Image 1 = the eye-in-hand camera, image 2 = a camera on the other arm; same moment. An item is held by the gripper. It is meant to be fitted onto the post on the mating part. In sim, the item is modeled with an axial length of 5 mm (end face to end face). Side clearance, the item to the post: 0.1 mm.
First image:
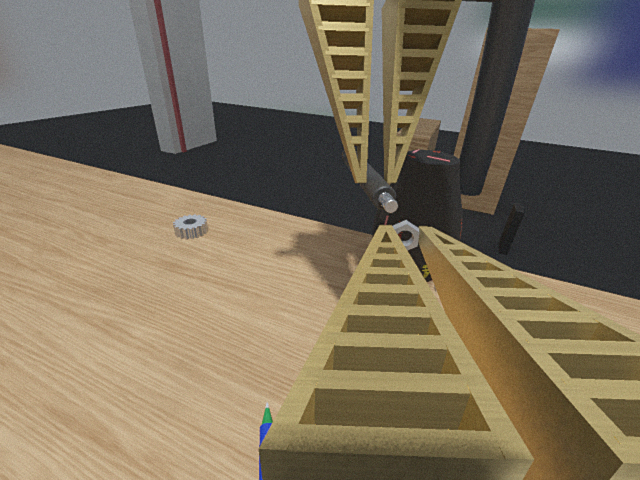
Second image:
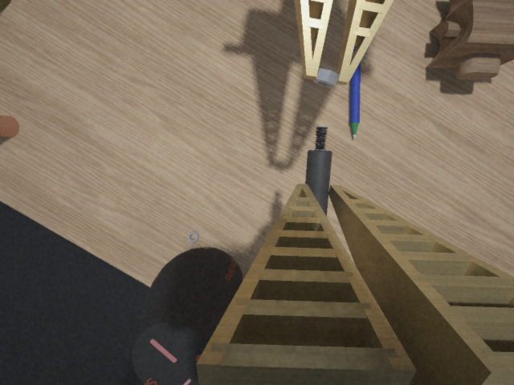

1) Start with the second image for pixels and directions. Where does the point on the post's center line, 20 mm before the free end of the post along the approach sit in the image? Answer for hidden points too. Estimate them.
(325, 81)

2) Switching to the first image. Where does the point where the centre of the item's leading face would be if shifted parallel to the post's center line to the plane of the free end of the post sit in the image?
(389, 214)

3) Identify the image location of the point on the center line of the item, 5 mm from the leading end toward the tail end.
(405, 238)

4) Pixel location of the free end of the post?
(391, 206)

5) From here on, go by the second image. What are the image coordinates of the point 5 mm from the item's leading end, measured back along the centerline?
(328, 73)

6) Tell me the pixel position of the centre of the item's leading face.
(324, 84)

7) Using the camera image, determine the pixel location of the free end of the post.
(321, 126)

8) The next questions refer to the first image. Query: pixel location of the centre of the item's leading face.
(404, 233)

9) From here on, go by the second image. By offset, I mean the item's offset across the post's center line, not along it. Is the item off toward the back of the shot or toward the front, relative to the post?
Toward the back

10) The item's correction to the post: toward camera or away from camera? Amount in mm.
Toward camera, 3.6 mm.

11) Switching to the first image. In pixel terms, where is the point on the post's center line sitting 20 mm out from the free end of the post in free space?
(406, 225)

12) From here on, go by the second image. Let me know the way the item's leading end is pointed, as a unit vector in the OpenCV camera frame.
[-0.31, 0.92, 0.25]

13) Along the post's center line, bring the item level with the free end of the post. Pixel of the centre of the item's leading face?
(320, 127)

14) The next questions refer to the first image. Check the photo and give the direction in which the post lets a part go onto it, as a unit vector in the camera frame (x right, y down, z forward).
[-0.10, -0.45, 0.89]

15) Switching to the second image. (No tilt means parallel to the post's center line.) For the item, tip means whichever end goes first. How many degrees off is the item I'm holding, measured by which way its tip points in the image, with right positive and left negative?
-17°

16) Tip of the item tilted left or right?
Left

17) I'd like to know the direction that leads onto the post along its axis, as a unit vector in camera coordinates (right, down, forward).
[-0.04, 0.98, 0.17]
